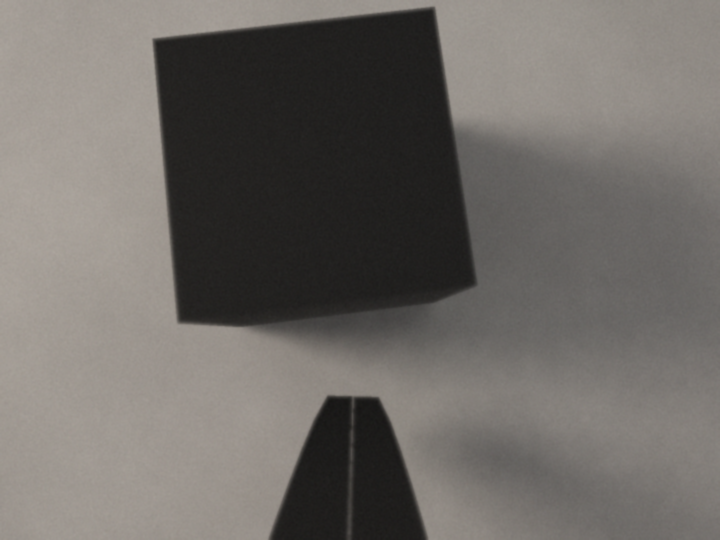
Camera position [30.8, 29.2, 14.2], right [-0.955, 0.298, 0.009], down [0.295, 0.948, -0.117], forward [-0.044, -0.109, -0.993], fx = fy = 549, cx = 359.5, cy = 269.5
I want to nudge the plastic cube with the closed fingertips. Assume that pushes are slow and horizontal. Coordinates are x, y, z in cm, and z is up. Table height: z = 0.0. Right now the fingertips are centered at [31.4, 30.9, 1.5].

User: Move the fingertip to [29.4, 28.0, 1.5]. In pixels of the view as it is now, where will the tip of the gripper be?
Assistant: [397, 270]

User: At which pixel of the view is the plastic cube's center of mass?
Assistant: [320, 195]

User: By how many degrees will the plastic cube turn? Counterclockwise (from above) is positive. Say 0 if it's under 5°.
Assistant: 16
